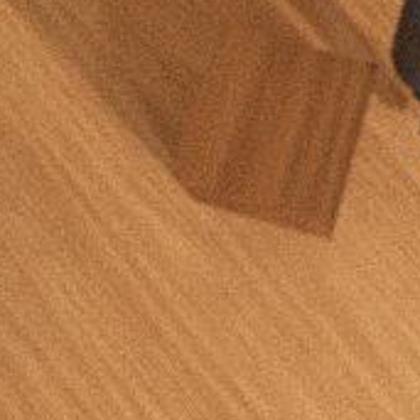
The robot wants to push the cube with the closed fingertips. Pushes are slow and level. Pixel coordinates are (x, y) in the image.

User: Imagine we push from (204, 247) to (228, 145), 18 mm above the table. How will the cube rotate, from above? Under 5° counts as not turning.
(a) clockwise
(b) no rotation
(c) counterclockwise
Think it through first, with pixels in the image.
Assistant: In the image, it goes mostly up.
The center of mass is at (280, 139). Projected to the push's height, it's at (281, 146).
The push's line passes left of the center of mass.
Pushing up, left of the center of mass, turns it clockwise.
Answer: a
